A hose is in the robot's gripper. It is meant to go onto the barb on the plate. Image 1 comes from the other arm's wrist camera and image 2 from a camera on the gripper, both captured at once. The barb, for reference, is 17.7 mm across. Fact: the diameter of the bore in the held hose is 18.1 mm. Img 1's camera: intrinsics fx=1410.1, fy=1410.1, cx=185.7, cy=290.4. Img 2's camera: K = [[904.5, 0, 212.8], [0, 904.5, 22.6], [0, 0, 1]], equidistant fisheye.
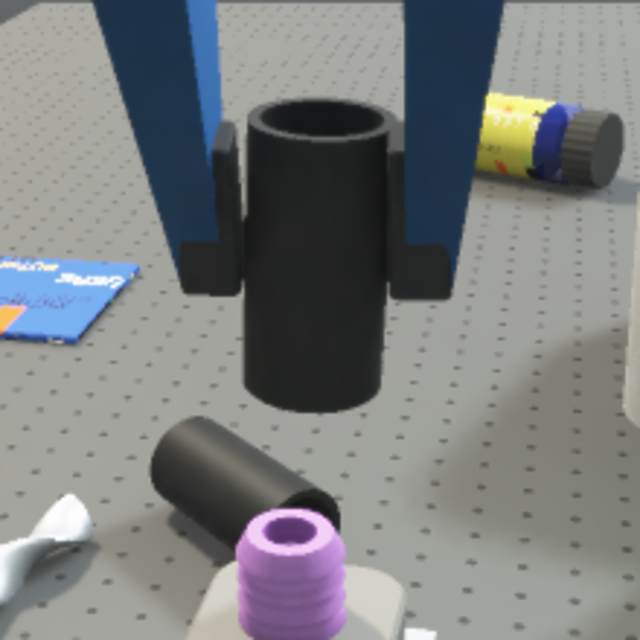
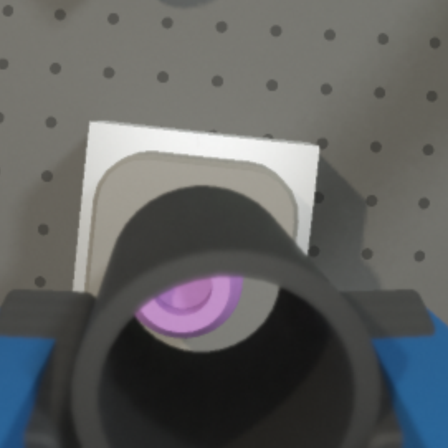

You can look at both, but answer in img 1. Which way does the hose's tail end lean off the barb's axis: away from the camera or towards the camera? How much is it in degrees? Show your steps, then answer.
Leading end at (311, 381)
30 mm back along its center line: (318, 201)
If it were straight, that would be at (308, 199)
The difference has a component of 1.7 px towards the camera
At about 2.15 px/mm, that's 1.7 / 2.15 = 0.8 mm
Its tail end leans asin(0.8 / 30) = 2° that way, so its leading end points away from the camera
Answer: 2° towards
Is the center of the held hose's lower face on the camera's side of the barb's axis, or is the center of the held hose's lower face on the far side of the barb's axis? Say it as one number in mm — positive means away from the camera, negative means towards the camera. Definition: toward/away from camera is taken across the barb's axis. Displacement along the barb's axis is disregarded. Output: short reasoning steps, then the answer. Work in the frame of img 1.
Leading end at (311, 381), barb at (289, 531)
Gap along the axis ≈ 23.9 mm
Pushed straight on, it lands at (313, 513)
Its miss has a component of 17.6 px away from the camera
Scale that way ≈ 3.27 px/mm
Offset = 17.6 / 3.27 = 5.4 mm
Answer: 5.4
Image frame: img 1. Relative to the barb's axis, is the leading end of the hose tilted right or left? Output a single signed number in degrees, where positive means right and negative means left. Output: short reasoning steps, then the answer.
Leading end at (311, 381)
30 mm back along its center line: (318, 201)
If it were straight, that would be at (308, 199)
The difference has a component of 10.2 px right
At about 6.75 px/mm, that's 10.2 / 6.75 = 1.5 mm
Its tail end leans asin(1.5 / 30) = 3° that way, so its leading end points left
Answer: -3
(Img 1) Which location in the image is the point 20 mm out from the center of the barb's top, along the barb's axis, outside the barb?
(287, 419)
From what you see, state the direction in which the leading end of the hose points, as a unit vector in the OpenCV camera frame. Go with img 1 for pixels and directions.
[0.00, 0.92, 0.40]
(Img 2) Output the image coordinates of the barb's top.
(181, 285)
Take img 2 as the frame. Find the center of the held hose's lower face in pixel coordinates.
(202, 277)
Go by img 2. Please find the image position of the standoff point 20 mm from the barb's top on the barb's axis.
(175, 317)
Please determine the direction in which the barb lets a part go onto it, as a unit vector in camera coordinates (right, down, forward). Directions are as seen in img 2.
[0.00, 0.09, 1.00]
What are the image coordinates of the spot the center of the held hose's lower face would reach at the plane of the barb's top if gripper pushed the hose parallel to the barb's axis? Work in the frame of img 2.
(204, 246)
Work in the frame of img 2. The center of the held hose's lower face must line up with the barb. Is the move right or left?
left
